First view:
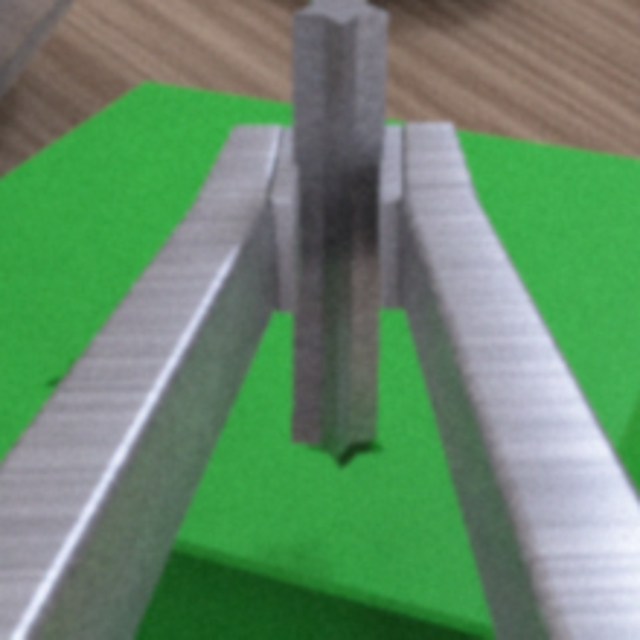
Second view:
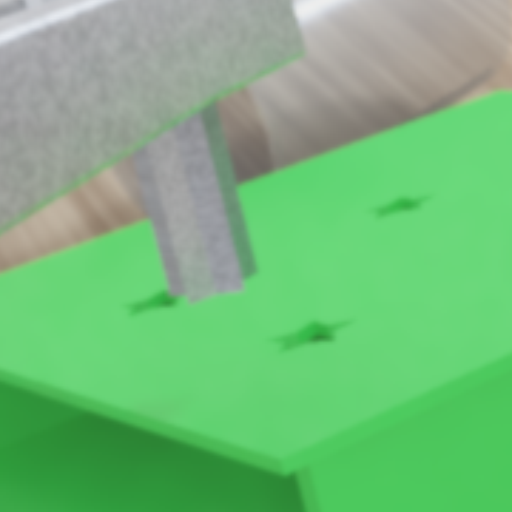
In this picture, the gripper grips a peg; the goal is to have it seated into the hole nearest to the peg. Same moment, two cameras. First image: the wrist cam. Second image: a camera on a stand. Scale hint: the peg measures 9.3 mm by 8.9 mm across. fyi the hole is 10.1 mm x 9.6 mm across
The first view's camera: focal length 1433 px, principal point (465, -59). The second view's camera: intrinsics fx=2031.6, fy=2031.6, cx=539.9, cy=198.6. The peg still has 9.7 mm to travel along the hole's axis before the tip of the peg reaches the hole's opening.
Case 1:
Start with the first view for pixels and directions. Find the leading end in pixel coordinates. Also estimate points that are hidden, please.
(333, 431)

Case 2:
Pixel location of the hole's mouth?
(346, 441)

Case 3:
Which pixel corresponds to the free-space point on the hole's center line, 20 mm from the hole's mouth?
(342, 294)

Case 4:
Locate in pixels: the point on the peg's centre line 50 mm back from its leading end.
(339, 10)

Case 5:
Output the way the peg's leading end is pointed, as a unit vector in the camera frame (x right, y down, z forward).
[-0.04, 0.95, 0.31]

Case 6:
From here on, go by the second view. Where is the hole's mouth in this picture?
(309, 334)

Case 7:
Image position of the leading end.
(215, 287)

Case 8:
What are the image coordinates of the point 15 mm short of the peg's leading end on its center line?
(178, 147)

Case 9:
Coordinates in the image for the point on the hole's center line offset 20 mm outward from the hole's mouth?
(262, 157)

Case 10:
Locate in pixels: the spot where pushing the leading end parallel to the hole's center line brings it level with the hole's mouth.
(239, 376)

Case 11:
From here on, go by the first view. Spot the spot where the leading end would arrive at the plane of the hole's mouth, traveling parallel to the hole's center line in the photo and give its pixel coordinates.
(335, 505)

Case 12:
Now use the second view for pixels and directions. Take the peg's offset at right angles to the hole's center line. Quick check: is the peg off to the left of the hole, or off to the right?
It's off to the left.

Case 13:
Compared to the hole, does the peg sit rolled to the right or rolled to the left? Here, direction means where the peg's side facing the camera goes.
right

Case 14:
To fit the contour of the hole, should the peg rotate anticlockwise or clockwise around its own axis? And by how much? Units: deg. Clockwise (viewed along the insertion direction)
clockwise, 10°

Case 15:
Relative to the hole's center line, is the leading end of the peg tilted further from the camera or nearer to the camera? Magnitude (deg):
further, 2°

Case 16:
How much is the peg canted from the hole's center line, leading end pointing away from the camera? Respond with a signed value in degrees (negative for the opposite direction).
2

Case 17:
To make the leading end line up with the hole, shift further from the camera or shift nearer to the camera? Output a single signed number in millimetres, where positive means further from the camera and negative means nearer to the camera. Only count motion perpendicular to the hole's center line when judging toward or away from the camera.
8.0

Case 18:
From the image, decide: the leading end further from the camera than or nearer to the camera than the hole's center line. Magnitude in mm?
nearer, 8.0 mm

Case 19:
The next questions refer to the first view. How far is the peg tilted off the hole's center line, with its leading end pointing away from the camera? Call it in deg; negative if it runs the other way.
1
